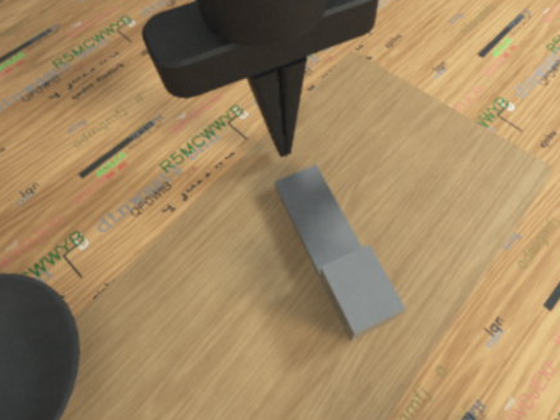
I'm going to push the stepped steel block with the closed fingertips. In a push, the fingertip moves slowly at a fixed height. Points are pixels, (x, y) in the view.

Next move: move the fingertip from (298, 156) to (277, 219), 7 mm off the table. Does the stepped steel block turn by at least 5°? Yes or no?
Yes

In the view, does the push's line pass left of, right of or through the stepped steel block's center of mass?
Left of it

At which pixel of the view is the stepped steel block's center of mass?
(341, 260)
